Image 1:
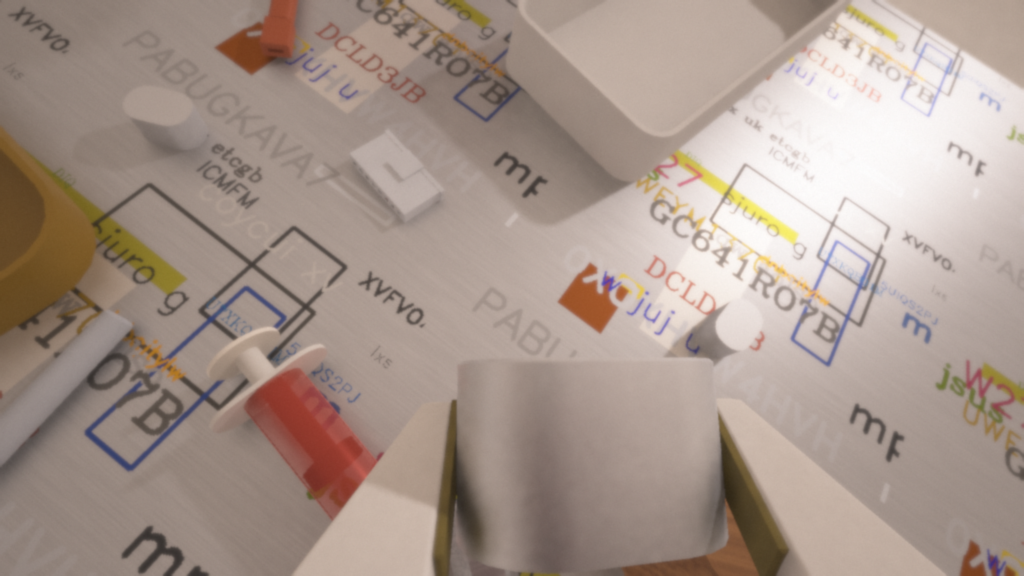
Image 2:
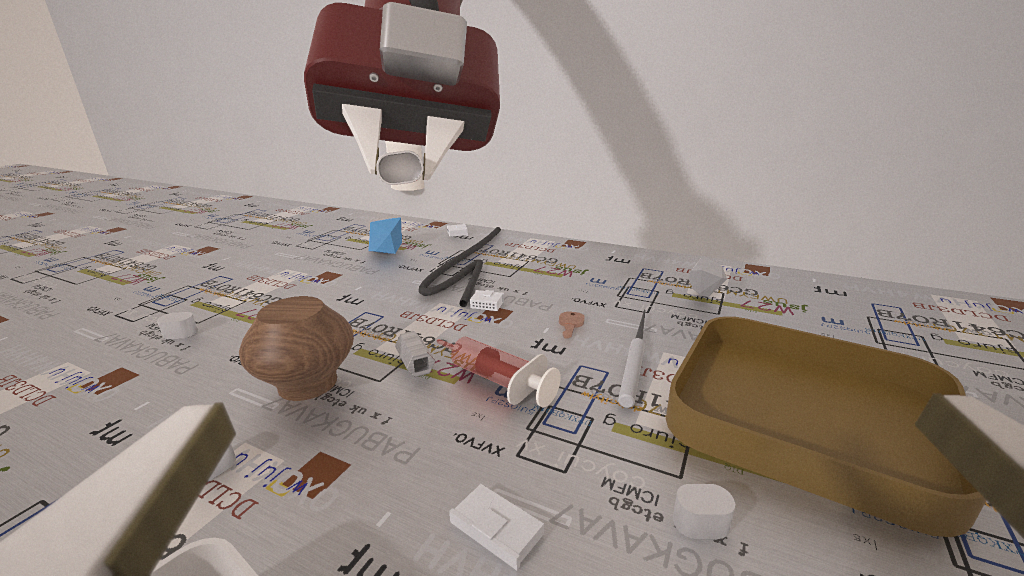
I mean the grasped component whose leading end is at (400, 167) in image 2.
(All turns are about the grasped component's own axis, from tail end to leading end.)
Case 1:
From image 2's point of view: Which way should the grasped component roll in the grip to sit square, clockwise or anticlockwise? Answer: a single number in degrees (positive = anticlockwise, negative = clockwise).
-15
